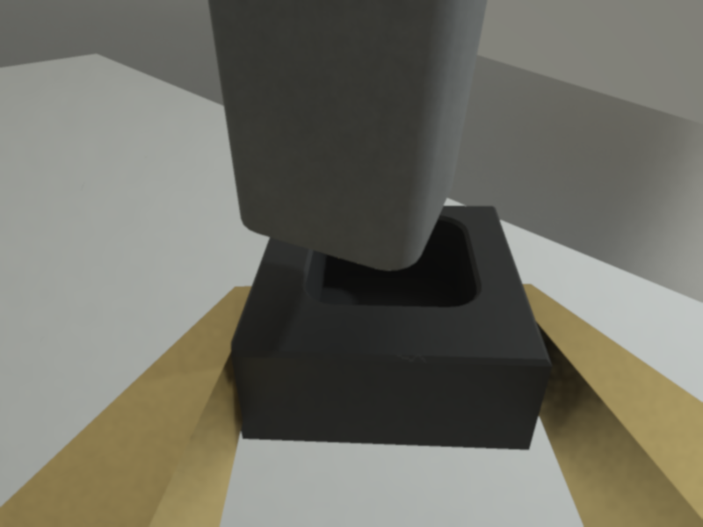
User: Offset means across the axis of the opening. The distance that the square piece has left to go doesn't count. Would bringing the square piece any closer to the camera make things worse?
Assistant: Yes
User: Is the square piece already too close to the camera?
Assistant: Yes
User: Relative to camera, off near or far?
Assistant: Near
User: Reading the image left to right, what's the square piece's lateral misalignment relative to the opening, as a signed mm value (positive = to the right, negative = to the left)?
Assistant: -9.3 mm
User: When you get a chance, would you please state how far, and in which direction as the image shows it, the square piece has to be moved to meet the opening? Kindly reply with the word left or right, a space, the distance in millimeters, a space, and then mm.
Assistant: right 9.3 mm
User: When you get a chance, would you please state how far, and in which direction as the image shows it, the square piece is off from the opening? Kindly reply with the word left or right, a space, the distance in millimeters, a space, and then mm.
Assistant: left 9.3 mm
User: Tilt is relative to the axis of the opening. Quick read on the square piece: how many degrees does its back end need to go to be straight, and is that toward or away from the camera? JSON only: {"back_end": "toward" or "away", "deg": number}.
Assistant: {"back_end": "away", "deg": 9}
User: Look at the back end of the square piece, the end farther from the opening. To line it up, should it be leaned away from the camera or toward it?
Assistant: Away
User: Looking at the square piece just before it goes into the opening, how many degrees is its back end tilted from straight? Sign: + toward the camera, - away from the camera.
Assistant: +9°
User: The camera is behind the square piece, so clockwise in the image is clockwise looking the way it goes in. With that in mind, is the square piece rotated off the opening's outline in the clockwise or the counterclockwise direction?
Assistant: It's rotated off in the clockwise direction.
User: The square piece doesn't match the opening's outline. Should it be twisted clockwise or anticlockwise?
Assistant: anticlockwise
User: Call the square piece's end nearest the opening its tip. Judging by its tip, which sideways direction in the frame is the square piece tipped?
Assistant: Left
